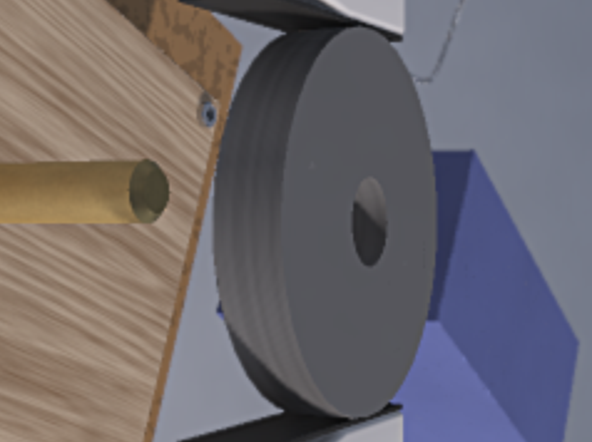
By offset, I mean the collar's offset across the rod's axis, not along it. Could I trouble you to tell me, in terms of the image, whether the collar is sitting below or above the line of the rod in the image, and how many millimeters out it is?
Below, 3.8 mm
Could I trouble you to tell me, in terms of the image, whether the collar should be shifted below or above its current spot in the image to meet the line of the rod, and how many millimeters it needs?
Above, 3.8 mm
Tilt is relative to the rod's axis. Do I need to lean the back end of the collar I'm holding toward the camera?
Yes.
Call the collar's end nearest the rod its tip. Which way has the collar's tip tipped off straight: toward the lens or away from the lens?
Toward the lens, by 2°.
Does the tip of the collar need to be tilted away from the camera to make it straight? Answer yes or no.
yes
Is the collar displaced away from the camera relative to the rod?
Yes
